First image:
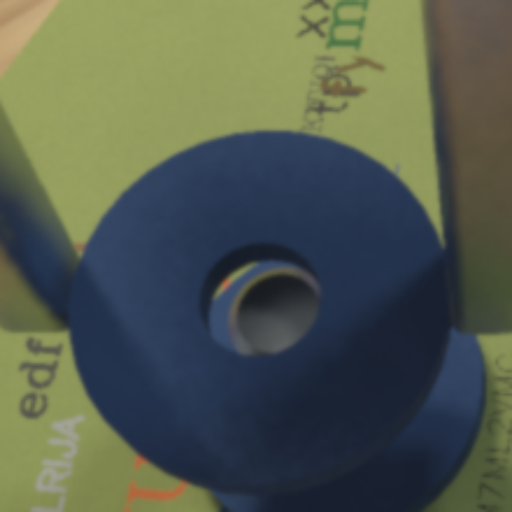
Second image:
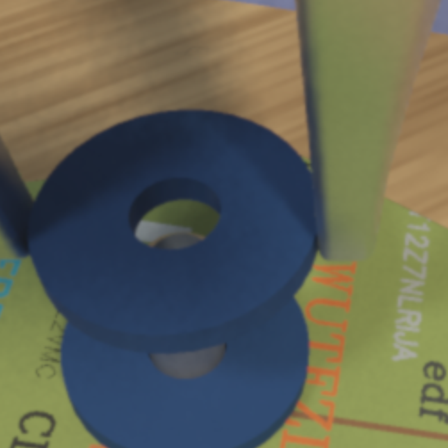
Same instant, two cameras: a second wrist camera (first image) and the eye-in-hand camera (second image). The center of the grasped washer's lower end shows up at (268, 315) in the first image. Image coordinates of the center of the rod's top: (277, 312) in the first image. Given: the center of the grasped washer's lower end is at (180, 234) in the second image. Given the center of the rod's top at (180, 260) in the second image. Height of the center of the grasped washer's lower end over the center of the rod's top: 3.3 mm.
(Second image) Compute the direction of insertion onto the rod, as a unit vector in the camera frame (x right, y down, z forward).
[-0.10, 0.59, 0.80]
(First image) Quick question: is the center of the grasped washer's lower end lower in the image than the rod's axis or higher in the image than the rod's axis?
Lower
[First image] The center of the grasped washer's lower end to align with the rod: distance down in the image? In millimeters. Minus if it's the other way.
-1.6
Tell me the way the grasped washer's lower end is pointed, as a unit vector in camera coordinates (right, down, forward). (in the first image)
[0.00, 0.37, 0.93]
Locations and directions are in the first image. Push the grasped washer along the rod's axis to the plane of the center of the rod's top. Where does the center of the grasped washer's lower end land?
(277, 327)
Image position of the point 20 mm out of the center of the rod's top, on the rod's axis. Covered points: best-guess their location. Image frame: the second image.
(172, 157)
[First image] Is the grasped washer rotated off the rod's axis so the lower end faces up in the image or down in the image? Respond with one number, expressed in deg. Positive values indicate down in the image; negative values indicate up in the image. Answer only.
-1
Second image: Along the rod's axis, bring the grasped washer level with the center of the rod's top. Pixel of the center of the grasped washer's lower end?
(181, 249)
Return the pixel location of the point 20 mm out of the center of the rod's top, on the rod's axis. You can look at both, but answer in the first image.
(215, 225)
